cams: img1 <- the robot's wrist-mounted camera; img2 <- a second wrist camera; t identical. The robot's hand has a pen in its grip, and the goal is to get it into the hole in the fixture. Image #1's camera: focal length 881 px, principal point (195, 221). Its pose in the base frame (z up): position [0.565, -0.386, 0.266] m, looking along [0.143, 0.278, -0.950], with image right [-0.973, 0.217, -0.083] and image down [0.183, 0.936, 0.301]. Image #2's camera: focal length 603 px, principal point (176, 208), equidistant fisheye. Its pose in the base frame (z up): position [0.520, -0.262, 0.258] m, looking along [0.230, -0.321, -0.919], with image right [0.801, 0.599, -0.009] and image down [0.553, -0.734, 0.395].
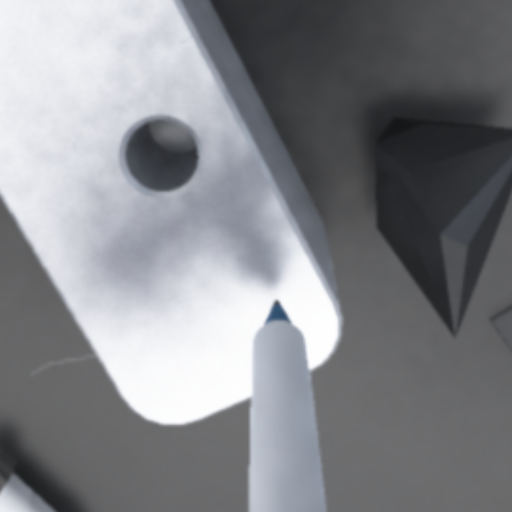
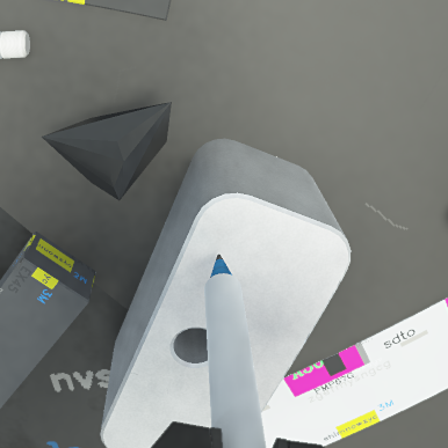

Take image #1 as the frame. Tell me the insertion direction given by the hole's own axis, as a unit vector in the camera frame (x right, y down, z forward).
[0.08, -0.30, 0.95]
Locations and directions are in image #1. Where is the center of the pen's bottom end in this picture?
(277, 301)
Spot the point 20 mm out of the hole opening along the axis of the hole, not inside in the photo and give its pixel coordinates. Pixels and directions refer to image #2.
(196, 388)
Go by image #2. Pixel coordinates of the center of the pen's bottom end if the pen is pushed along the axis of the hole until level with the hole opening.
(218, 250)
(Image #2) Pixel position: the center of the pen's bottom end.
(218, 255)
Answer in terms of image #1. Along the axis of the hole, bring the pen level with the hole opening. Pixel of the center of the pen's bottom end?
(276, 294)
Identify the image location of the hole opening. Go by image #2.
(195, 348)
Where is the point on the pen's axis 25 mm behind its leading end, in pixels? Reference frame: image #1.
(279, 359)
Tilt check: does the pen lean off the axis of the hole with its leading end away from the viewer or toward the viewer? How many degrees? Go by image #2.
1 degree away
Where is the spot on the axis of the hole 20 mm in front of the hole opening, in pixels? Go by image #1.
(147, 184)
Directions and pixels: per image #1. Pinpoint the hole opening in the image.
(161, 157)
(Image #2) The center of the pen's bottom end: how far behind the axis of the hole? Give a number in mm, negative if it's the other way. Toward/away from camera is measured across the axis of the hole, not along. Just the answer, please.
-35
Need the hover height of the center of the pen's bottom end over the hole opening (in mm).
3
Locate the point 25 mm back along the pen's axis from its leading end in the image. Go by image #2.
(223, 300)
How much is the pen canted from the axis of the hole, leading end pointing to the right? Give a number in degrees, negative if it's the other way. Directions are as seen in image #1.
-1
